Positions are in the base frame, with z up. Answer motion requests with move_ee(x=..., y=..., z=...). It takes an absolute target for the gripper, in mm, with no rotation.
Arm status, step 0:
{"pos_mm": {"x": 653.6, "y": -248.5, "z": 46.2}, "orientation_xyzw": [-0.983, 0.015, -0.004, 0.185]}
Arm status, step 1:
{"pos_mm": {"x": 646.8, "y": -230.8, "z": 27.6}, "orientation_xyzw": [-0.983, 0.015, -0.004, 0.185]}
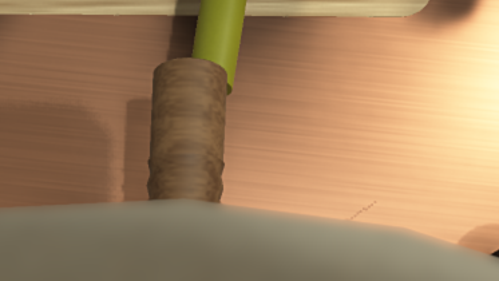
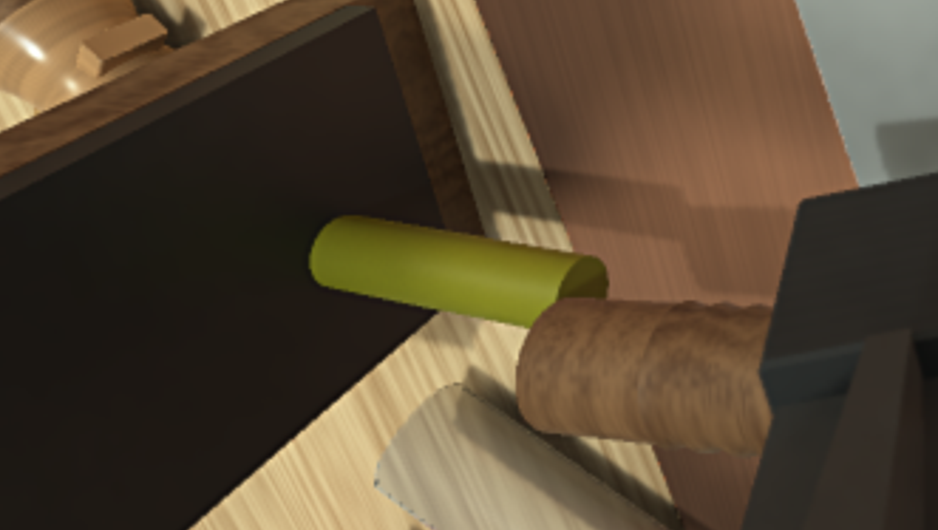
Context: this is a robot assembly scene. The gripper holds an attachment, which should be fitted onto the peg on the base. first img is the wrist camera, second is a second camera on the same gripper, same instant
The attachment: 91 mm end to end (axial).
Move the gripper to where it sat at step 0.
move_ee(x=653.6, y=-248.5, z=46.2)
